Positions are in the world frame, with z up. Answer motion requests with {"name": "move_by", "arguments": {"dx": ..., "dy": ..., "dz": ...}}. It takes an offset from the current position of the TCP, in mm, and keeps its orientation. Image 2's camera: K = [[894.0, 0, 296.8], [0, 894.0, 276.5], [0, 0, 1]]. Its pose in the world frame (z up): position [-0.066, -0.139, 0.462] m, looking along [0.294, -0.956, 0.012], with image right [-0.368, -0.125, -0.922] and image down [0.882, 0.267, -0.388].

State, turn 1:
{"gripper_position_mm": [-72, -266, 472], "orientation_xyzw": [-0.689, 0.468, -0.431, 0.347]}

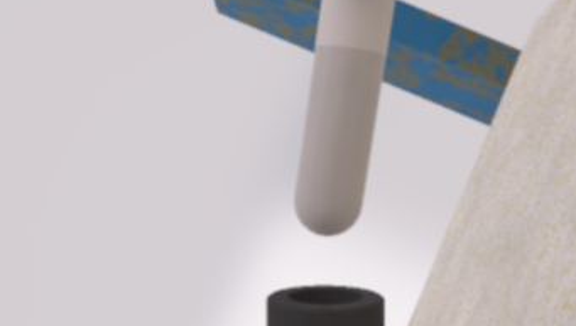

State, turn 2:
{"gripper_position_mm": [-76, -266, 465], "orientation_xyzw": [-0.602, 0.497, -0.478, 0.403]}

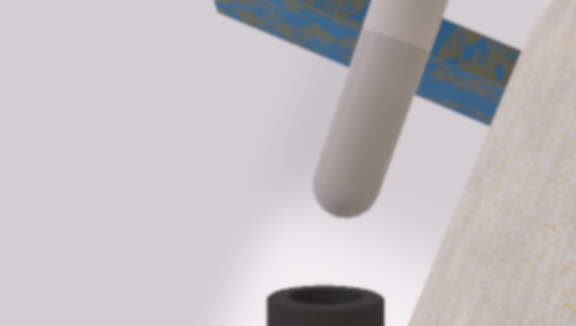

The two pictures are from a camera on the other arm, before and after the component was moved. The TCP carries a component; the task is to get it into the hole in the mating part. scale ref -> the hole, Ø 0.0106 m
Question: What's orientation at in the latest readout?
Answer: [-0.602, 0.497, -0.478, 0.403]
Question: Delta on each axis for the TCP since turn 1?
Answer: [-4, 0, -7]
